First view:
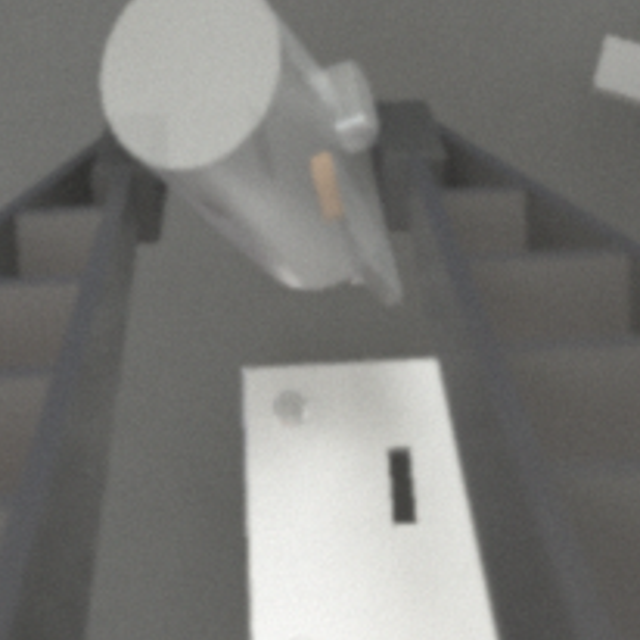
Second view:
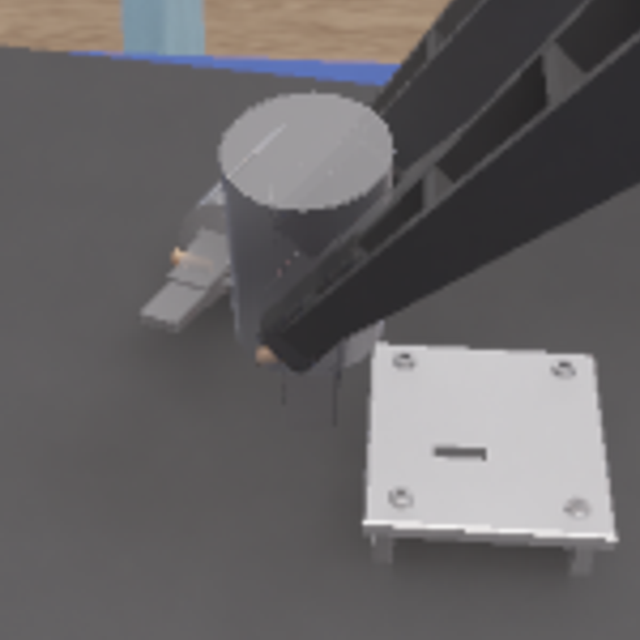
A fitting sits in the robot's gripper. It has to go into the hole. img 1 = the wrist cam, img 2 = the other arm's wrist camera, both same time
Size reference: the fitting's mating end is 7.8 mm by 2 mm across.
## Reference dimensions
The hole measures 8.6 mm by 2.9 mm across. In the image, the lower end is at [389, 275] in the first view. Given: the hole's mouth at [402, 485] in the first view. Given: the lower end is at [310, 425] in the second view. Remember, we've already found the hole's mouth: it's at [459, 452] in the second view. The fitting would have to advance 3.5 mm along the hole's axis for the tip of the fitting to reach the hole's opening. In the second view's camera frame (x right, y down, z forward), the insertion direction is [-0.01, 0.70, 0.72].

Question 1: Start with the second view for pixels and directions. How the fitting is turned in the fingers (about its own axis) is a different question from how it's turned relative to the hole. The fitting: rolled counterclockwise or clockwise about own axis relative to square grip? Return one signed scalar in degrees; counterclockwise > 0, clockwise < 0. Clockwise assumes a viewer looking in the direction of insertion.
10

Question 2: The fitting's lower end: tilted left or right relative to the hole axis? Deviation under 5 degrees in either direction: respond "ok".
ok

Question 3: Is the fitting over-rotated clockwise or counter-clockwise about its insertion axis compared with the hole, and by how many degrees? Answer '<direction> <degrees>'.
counter-clockwise 10

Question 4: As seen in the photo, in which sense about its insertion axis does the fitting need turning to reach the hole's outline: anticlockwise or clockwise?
clockwise

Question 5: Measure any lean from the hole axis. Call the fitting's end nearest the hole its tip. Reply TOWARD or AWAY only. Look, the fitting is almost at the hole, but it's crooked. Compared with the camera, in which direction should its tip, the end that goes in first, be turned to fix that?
TOWARD

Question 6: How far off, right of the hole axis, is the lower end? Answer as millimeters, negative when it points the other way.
-23.8

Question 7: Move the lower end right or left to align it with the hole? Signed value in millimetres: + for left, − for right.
-23.8
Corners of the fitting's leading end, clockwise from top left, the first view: [374, 248], [389, 243], [404, 302], [389, 307]
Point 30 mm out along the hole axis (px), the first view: [416, 414]
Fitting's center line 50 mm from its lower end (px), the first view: [234, 112]
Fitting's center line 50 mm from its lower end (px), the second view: [307, 213]
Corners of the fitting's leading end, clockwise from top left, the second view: [285, 423], [334, 417], [336, 428], [286, 433]
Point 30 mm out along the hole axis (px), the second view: [481, 288]
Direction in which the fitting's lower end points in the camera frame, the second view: [0.04, 0.41, 0.91]
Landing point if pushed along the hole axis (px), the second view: [310, 443]
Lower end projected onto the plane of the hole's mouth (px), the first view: [388, 284]
